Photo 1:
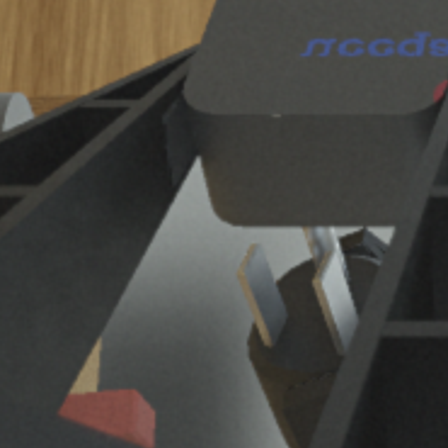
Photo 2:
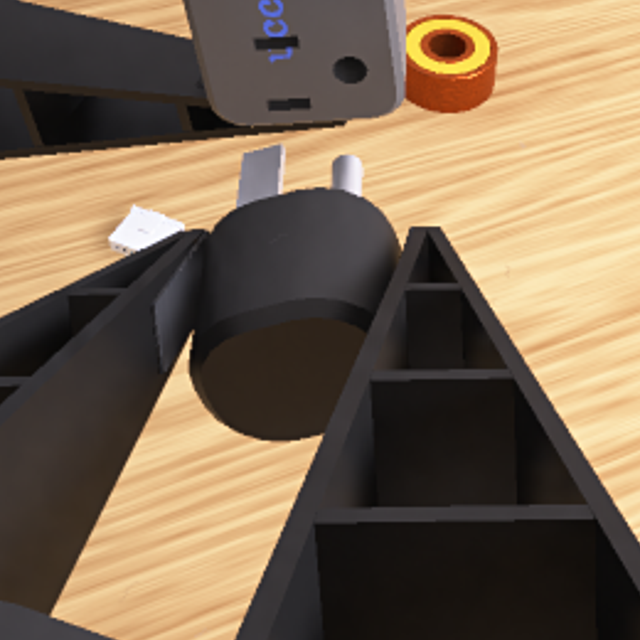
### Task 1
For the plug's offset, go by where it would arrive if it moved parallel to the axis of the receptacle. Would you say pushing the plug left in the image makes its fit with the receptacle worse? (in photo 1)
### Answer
Yes
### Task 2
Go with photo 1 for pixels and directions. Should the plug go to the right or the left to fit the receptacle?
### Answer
It should go to the right.
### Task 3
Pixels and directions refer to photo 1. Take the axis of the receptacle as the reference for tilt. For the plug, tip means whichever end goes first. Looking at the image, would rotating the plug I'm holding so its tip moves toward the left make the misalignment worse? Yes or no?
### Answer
Yes
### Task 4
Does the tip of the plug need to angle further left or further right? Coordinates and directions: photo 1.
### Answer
Further right
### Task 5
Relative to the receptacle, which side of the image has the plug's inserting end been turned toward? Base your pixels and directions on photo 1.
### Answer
Left
